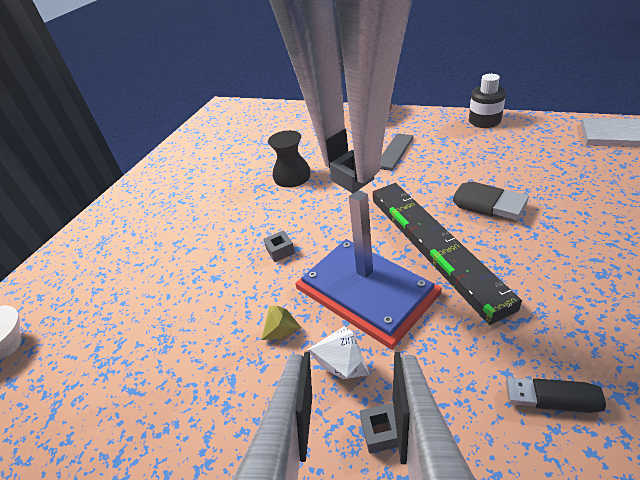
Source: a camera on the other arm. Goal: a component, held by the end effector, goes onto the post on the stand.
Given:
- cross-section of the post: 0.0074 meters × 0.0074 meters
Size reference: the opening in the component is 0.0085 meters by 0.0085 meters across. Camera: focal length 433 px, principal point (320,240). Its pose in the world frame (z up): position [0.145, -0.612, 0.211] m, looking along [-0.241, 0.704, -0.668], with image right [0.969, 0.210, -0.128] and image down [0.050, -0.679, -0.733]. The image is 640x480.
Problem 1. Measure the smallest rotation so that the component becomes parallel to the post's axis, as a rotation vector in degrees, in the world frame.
[-3, -5, 0]
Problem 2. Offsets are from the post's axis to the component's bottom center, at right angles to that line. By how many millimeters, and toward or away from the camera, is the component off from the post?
2 mm toward the camera.
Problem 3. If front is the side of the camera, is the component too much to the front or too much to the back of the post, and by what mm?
Too much to the front, 2 mm.
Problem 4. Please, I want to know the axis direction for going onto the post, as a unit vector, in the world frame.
[0.00, 0.00, -1.00]
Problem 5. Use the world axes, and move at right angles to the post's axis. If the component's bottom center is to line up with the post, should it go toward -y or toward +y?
+y
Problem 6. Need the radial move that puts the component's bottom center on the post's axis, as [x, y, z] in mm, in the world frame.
[1.7, 2.9, 0.0]
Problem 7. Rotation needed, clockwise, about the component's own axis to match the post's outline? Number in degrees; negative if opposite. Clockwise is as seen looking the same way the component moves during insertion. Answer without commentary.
-4
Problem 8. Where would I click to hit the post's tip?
(358,195)
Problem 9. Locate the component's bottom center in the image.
(352,179)
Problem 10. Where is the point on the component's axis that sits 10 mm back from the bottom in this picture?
(352,163)
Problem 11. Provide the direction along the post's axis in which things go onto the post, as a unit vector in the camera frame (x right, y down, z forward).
[0.13, 0.73, 0.67]
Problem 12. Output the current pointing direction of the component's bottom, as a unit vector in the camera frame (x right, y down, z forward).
[0.05, 0.69, 0.72]
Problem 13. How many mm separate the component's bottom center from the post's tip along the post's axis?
12 mm
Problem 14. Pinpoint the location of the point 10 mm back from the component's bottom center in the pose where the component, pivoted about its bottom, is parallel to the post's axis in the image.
(350,163)
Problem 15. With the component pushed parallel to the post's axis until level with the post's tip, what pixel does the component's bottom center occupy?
(354,198)
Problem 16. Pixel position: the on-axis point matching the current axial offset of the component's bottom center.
(356,176)
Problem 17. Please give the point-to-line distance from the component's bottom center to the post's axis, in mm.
3
